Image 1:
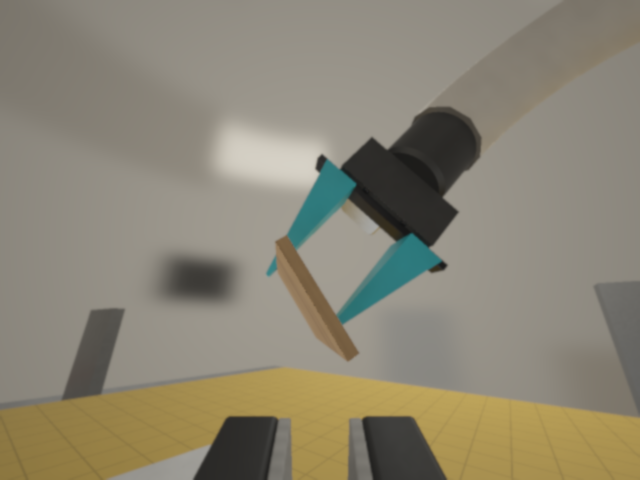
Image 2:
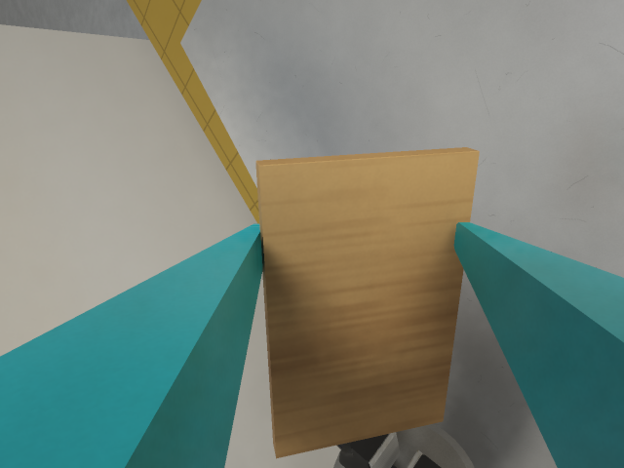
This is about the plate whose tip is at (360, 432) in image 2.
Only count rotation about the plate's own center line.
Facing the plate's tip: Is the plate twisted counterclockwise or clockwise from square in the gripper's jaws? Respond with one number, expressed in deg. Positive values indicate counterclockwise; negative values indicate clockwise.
-15
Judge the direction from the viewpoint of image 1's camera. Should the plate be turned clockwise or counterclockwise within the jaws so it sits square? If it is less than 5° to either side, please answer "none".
counterclockwise
